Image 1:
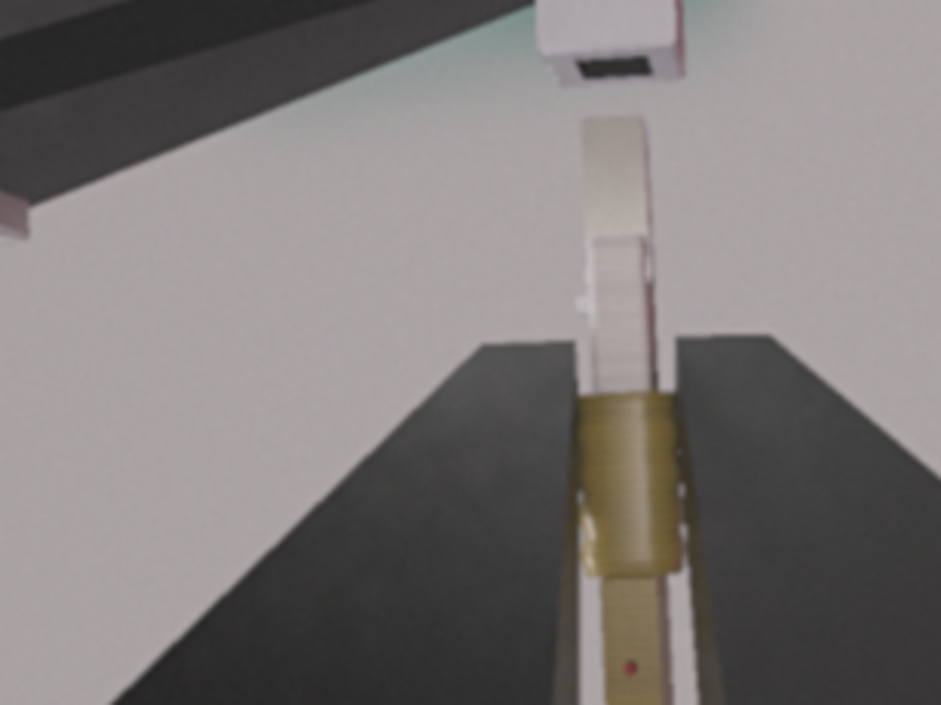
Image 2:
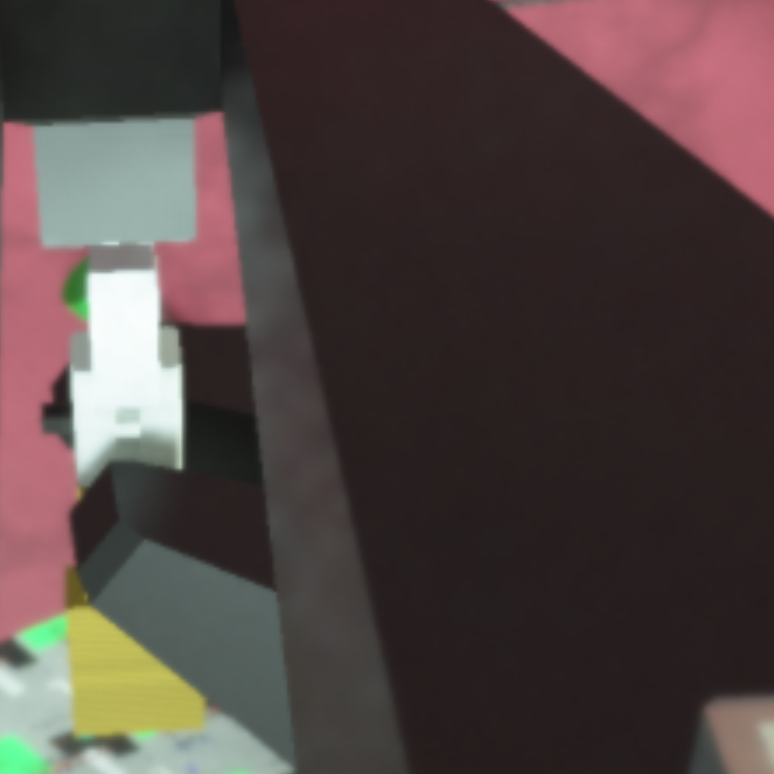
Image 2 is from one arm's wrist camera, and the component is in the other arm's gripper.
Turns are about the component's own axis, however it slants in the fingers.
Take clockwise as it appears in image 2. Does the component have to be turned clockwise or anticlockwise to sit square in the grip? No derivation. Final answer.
anticlockwise
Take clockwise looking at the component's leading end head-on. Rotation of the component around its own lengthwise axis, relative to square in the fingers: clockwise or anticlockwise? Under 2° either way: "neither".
clockwise
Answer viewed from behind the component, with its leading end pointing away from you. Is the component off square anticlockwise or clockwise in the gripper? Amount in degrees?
anticlockwise, 6°
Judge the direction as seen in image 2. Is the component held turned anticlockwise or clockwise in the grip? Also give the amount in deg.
clockwise, 6°
